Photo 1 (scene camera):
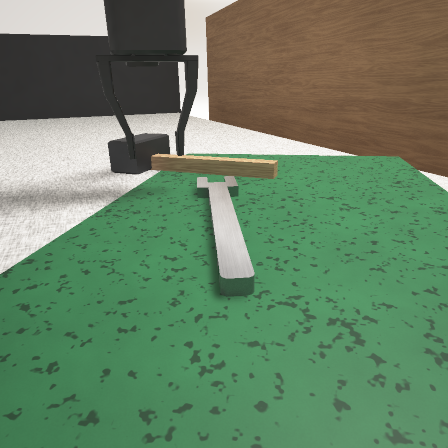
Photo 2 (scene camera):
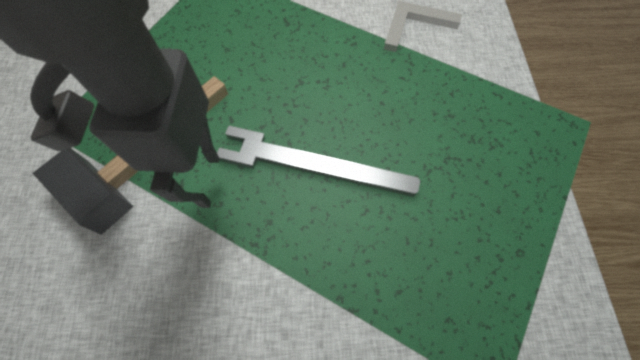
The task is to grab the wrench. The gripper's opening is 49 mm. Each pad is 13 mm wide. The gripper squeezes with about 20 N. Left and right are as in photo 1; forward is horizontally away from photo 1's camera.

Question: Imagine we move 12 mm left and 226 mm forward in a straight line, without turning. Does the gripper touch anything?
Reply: Yes.
